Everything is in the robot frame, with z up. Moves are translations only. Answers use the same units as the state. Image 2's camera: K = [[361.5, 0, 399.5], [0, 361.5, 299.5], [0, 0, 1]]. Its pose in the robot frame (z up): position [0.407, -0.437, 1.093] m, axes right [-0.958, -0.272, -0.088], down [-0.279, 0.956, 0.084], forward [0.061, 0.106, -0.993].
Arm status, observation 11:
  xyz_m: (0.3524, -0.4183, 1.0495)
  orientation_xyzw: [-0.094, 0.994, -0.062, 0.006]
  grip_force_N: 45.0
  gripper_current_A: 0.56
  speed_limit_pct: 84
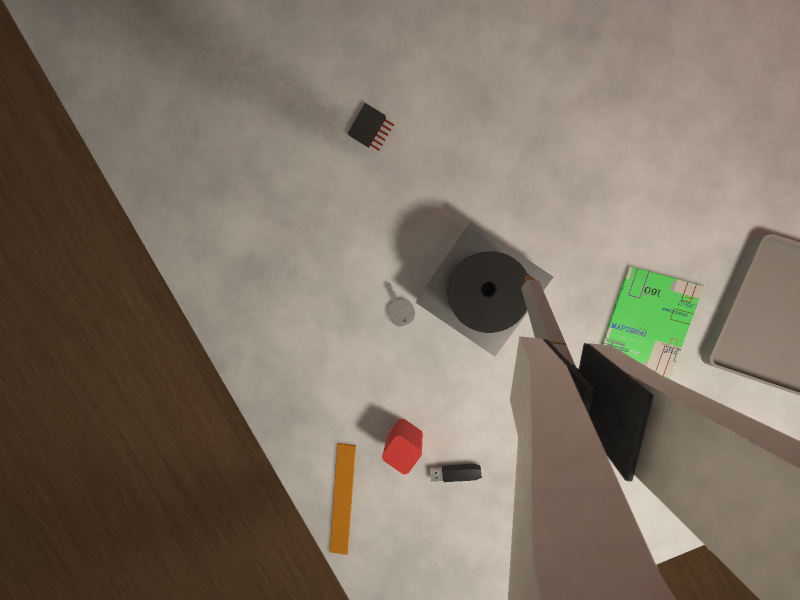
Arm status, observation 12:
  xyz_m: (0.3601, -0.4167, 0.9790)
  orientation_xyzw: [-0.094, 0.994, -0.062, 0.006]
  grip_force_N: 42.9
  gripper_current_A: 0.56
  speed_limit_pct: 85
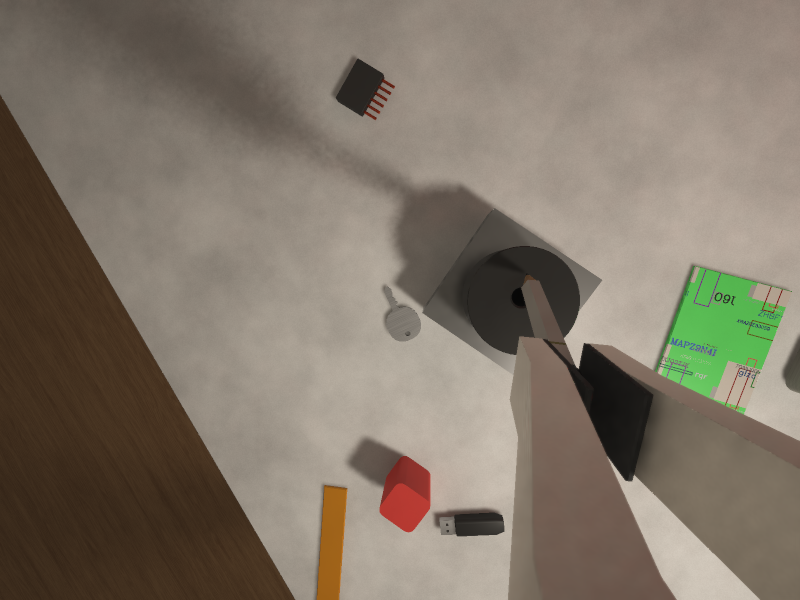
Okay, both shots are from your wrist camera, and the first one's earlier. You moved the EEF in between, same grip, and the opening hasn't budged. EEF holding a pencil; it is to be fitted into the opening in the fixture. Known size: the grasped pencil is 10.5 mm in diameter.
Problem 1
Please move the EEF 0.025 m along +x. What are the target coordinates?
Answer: (0.3851, -0.4167, 0.9790)
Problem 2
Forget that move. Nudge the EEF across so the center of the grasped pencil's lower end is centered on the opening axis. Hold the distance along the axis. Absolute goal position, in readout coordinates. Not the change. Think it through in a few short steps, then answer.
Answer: Now at (0.3601, -0.4167, 0.9790)
Move by (-0.0016, 0.0130, 0.0000)
x: 0.3601 - 0.0016 = 0.3585
y: -0.4167 + 0.0130 = -0.4037
z: 0.9790 + 0.0000 = 0.9790
Answer: (0.3585, -0.4037, 0.9790)
